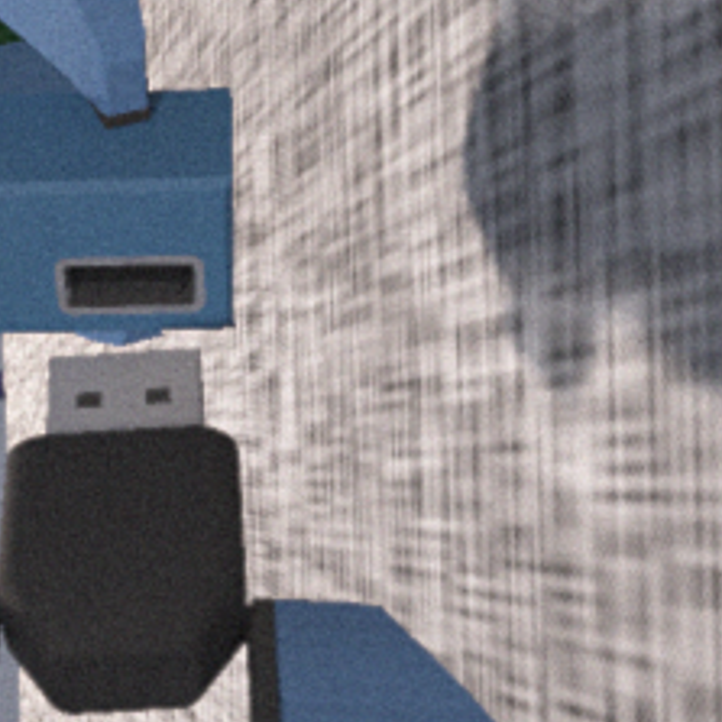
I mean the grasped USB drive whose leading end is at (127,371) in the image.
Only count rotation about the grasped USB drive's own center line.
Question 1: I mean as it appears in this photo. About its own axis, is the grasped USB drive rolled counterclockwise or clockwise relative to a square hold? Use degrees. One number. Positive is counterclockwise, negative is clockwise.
7
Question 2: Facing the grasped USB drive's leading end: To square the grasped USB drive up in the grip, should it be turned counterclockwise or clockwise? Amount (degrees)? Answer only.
Counterclockwise, 7°
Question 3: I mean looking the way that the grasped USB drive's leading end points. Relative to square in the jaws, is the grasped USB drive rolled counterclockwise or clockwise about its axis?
Counterclockwise
